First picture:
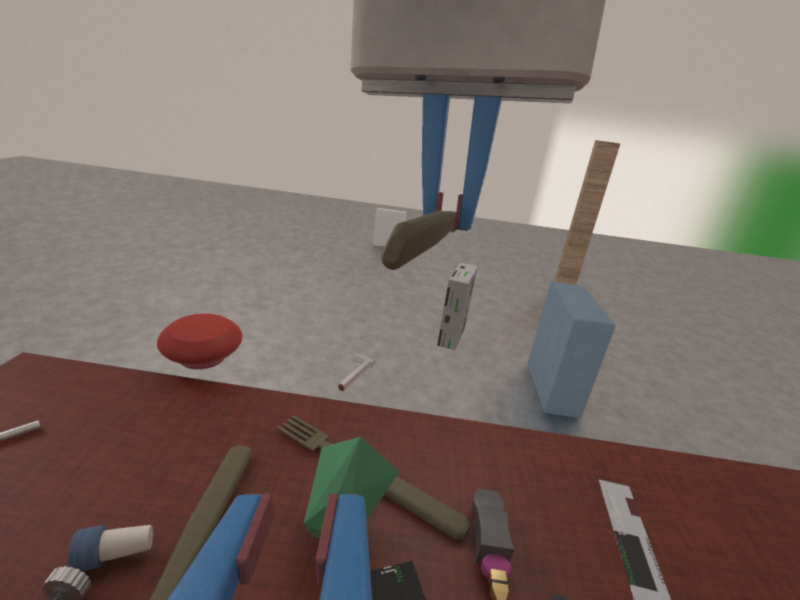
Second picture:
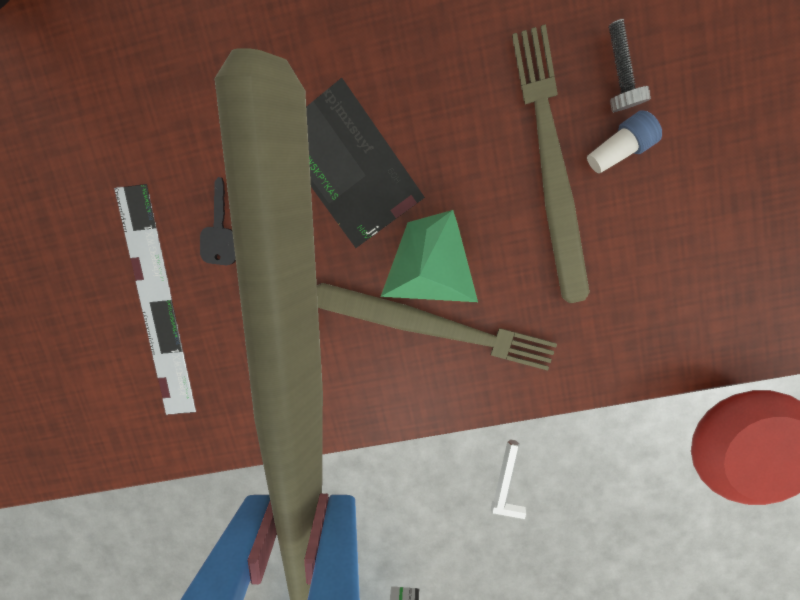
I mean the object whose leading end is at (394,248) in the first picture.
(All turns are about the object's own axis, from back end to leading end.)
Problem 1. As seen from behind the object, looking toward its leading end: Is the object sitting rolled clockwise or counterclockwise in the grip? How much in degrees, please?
counterclockwise, 22°
